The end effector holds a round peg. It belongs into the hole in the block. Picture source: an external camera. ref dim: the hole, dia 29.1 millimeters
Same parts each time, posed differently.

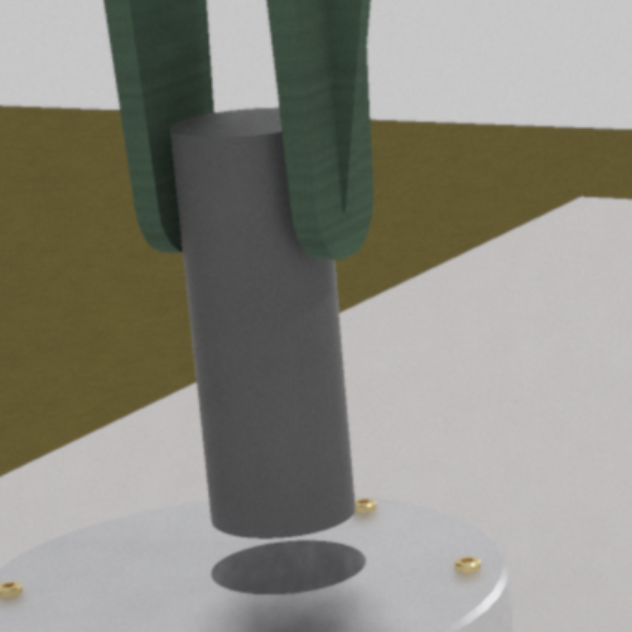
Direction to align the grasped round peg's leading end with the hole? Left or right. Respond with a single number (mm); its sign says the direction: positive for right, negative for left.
0
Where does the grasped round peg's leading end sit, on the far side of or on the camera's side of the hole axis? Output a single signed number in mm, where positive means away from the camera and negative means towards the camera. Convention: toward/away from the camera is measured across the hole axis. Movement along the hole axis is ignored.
0
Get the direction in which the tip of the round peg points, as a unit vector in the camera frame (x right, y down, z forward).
[0.07, 0.94, 0.32]

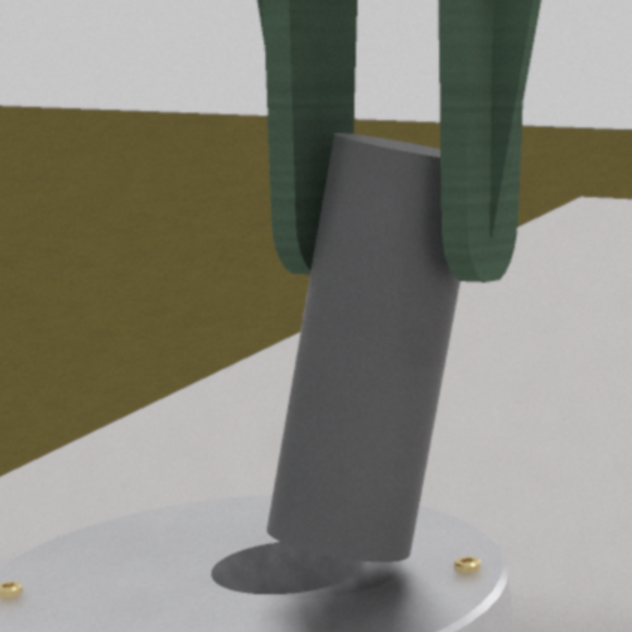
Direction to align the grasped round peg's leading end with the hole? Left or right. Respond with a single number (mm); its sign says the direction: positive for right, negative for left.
-10
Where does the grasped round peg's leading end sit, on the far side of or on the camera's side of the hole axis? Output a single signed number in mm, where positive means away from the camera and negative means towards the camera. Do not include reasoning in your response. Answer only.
-6
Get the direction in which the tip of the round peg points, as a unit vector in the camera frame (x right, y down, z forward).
[-0.18, 0.97, 0.19]

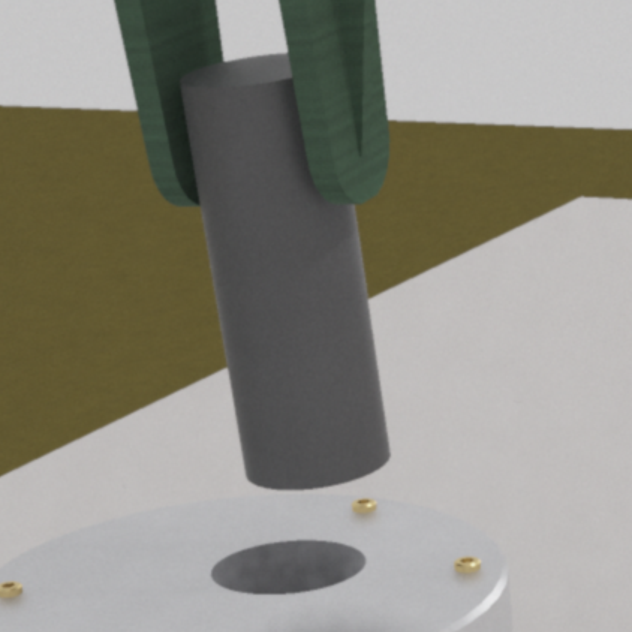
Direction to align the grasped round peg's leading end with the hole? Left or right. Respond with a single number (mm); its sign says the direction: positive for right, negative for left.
-7
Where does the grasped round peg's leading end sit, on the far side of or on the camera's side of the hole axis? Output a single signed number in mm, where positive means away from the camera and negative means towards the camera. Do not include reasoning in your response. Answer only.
-2
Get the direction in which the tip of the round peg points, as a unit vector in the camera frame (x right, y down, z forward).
[0.13, 0.93, 0.35]

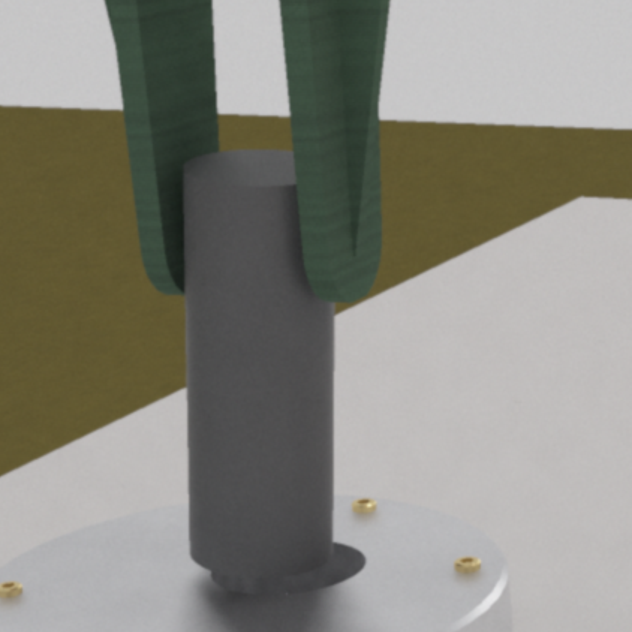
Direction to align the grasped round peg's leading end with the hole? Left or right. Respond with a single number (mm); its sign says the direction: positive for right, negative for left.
5
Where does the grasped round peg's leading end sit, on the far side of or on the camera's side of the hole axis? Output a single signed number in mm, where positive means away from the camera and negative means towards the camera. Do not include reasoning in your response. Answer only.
3
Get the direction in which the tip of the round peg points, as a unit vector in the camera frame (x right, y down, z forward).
[-0.02, 0.93, 0.36]

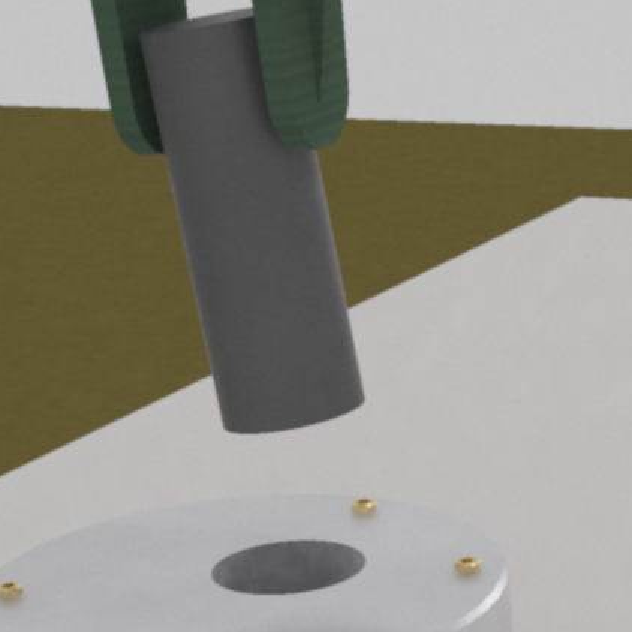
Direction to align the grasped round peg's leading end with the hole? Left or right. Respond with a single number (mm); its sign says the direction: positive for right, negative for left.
-4
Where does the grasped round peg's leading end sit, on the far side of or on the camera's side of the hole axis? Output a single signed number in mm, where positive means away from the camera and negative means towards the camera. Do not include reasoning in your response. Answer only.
6
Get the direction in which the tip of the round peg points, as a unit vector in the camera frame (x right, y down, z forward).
[0.18, 0.95, 0.26]

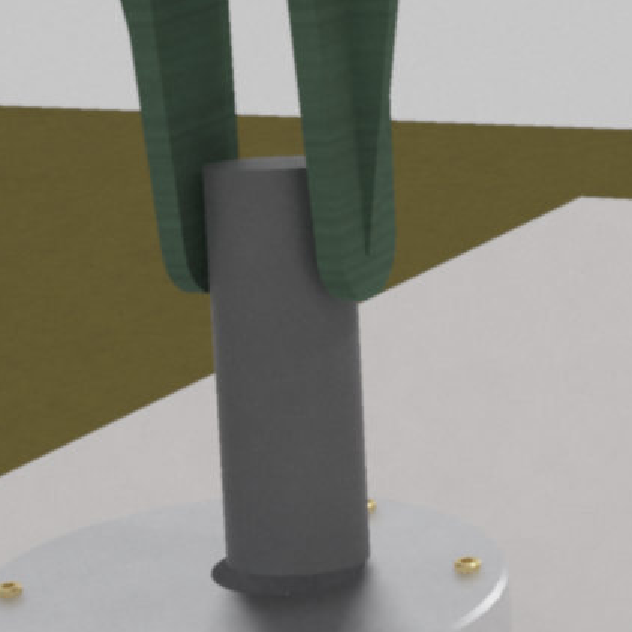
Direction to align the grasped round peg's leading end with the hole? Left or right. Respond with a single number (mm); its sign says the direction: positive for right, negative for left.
-2
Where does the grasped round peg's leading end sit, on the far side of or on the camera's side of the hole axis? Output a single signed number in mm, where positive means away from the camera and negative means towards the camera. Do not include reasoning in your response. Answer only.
0
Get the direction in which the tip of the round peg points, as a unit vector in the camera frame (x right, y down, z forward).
[0.04, 0.98, 0.21]
